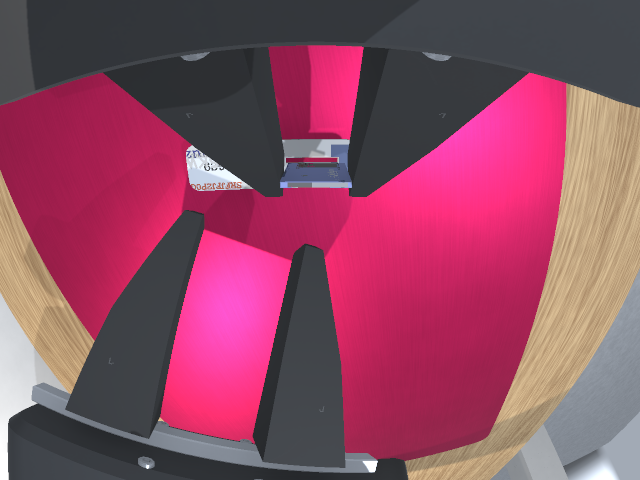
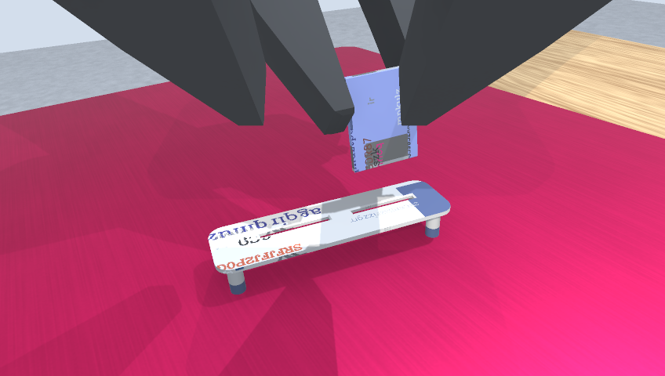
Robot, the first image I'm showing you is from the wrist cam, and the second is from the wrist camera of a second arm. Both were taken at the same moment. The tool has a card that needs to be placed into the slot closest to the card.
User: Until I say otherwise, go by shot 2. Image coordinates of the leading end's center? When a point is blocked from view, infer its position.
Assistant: (385, 163)
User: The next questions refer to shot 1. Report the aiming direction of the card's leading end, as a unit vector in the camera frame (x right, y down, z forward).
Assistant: [0.01, -0.43, 0.91]
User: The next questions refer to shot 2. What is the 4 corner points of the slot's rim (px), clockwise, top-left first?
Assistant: (350, 209), (411, 194), (415, 197), (353, 213)
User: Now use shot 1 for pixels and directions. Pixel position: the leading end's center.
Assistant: (316, 165)
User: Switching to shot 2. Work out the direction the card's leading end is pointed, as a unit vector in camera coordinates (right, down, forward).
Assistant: [0.11, 0.88, 0.45]
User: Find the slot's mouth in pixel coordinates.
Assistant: (383, 203)
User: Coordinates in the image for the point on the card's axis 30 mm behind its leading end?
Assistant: (380, 77)
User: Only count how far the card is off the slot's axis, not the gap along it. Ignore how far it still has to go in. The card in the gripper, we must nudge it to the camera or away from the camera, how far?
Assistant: To the camera, 2 mm.
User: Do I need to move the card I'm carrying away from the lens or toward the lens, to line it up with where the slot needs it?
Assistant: I need to move it toward the lens.
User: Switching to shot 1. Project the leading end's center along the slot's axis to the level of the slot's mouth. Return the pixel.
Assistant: (315, 156)
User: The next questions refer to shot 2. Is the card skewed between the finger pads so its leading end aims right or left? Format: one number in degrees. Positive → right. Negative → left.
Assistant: 1
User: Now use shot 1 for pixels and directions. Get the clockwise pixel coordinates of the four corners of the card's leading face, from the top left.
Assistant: (288, 162), (344, 163), (344, 167), (288, 167)
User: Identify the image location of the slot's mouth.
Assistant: (311, 160)
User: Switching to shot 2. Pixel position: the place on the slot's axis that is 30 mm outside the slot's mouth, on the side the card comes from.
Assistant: (383, 125)
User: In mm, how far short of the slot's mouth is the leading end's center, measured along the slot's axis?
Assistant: 15 mm
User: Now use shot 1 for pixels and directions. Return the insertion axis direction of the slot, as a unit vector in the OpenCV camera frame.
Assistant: [-0.03, -0.49, 0.87]
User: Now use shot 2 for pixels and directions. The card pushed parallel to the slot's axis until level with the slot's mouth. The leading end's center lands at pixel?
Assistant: (385, 199)
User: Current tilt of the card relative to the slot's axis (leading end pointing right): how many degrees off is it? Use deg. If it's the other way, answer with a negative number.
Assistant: 4
